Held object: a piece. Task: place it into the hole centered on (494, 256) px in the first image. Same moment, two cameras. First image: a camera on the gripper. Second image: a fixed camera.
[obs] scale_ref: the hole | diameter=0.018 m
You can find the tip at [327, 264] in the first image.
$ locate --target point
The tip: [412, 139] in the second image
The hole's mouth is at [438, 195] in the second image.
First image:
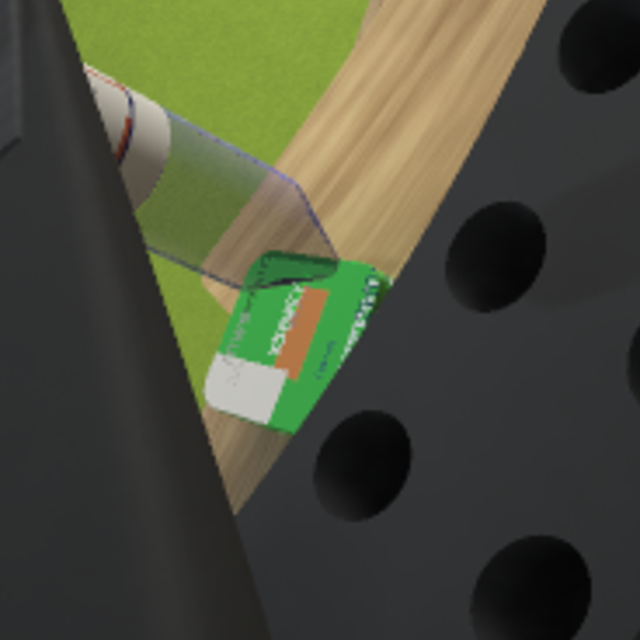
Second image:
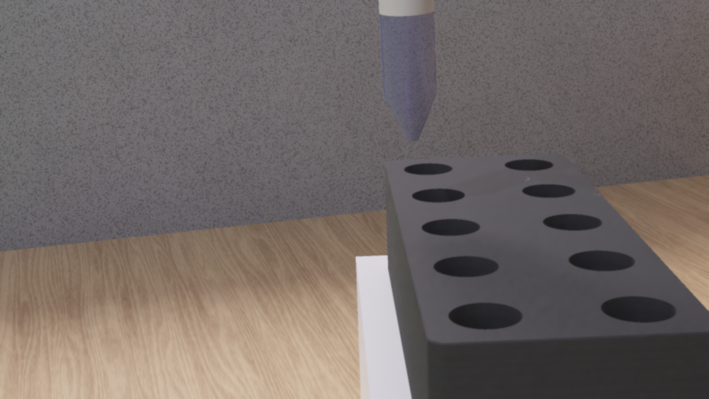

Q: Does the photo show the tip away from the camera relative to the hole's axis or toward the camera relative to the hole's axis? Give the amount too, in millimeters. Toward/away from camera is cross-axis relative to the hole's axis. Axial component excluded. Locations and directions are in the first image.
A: Away, 9.1 mm
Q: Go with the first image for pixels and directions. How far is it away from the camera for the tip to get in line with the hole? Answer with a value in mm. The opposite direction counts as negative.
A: -9.1
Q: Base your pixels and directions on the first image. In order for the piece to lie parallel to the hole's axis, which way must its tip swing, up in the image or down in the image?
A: Down
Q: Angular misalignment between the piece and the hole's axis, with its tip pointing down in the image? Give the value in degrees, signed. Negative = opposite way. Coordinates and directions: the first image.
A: -3
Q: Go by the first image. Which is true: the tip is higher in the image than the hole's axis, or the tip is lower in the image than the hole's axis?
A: Lower
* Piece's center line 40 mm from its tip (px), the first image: [128, 166]
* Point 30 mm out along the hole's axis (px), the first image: [394, 185]
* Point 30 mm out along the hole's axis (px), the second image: [437, 108]
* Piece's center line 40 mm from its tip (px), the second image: [406, 15]
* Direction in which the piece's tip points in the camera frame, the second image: [0.06, 0.95, 0.31]
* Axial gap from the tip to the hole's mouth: 22.8 mm
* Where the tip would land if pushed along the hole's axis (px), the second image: [413, 207]
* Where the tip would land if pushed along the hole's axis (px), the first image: [407, 310]
